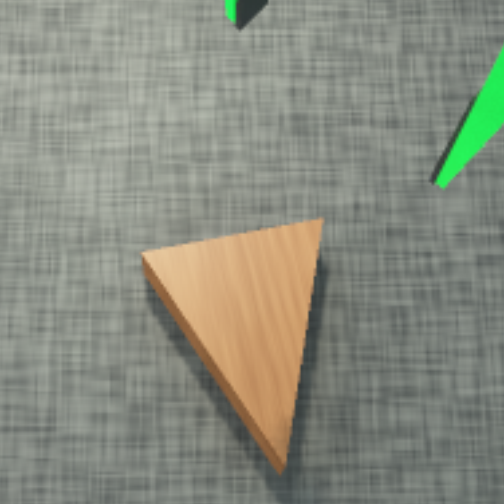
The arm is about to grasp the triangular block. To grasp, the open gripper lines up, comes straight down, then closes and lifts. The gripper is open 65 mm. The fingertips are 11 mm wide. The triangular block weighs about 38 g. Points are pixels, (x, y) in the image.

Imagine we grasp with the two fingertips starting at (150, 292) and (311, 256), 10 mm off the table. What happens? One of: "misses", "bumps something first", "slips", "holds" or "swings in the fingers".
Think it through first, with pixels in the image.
Way in: a finger hits the triangular block at (315, 233).
Answer: bumps something first
